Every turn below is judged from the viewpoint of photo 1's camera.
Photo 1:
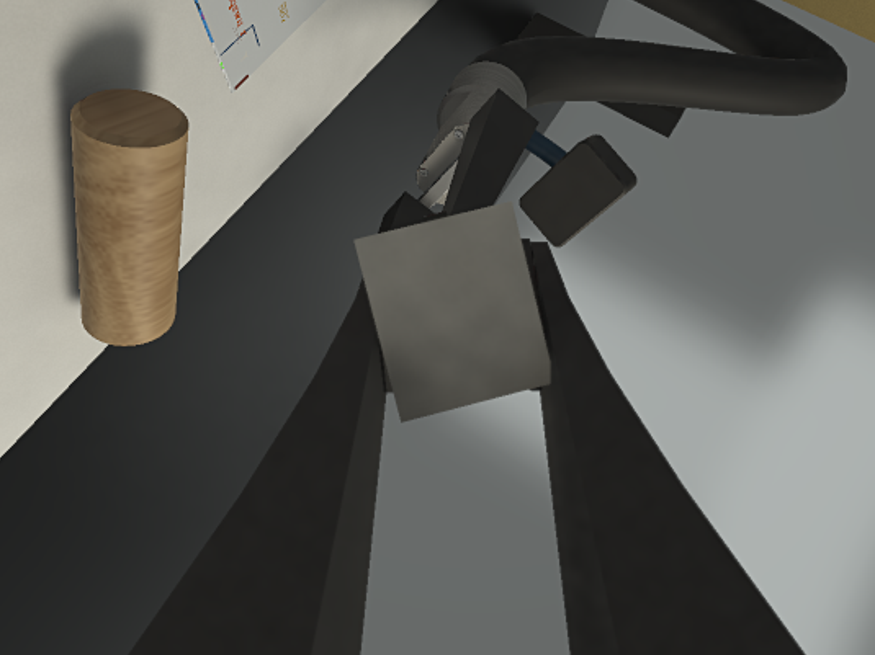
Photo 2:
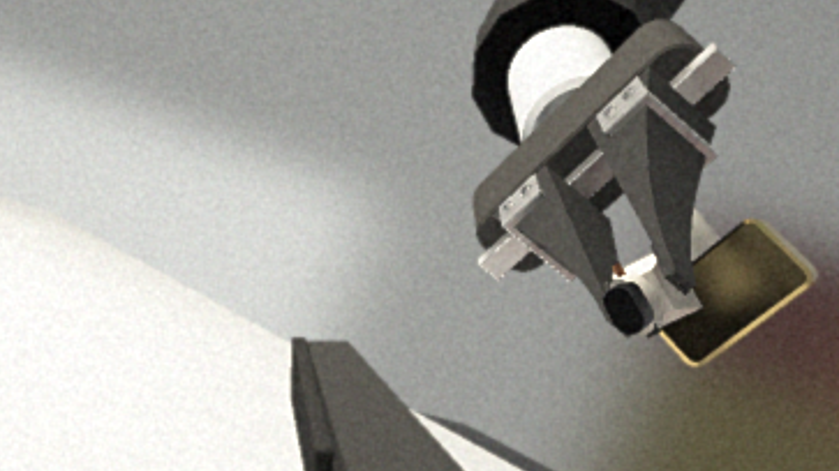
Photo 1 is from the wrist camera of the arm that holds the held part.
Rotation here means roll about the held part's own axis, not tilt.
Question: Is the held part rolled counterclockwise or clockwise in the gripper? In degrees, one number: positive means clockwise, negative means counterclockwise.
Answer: -13
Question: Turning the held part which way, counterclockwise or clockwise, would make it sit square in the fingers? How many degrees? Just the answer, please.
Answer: 13° clockwise
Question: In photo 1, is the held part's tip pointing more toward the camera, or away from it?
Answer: away
